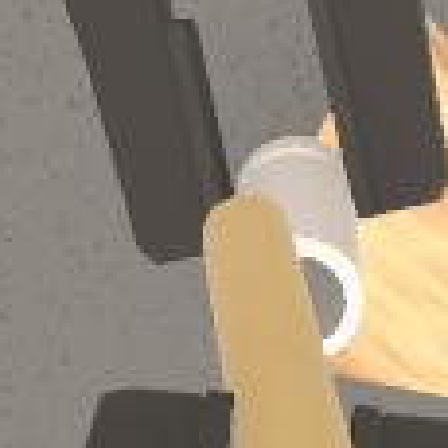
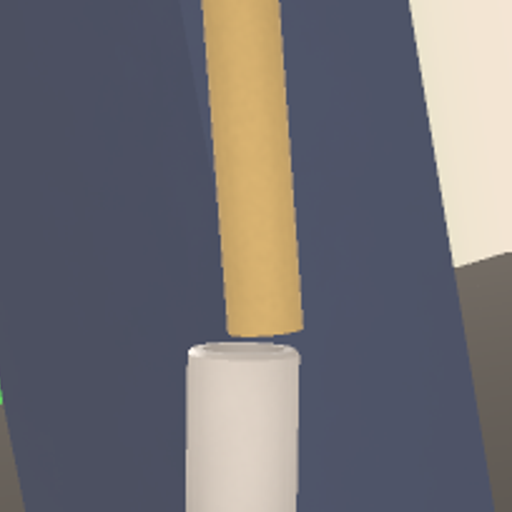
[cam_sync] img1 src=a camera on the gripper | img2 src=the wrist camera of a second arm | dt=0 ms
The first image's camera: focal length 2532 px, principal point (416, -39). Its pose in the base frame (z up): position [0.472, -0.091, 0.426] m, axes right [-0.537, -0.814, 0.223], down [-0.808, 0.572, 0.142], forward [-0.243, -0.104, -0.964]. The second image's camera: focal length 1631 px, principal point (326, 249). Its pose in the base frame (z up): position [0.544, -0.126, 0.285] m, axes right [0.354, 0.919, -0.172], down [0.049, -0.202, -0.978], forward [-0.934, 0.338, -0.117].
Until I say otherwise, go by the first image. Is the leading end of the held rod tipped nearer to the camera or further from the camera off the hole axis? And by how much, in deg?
Further, 3°
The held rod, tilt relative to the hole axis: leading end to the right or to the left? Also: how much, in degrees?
Left, 5°
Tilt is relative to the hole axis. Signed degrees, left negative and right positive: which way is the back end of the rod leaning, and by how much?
+5°
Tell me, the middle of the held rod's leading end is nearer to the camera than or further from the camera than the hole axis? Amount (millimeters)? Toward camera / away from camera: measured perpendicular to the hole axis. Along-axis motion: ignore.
Nearer, 5 mm
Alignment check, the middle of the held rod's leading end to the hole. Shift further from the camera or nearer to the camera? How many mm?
Further, 5 mm
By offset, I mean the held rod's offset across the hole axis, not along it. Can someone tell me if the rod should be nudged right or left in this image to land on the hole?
It should be nudged right.
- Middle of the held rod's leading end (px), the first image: (246, 236)
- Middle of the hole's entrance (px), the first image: (295, 302)
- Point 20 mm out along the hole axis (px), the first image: (296, 425)
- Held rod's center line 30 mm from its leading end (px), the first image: (281, 396)
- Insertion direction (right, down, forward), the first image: [-0.05, -0.24, 0.97]
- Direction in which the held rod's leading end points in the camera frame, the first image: [-0.13, -0.19, 0.97]
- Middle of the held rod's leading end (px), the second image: (265, 330)
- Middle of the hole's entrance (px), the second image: (243, 348)
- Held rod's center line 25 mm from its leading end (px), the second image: (241, 11)
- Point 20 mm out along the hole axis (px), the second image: (247, 106)
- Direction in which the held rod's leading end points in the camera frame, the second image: [0.07, 0.99, 0.10]
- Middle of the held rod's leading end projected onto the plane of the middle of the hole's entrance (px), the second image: (265, 358)
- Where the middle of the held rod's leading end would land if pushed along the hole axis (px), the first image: (247, 225)
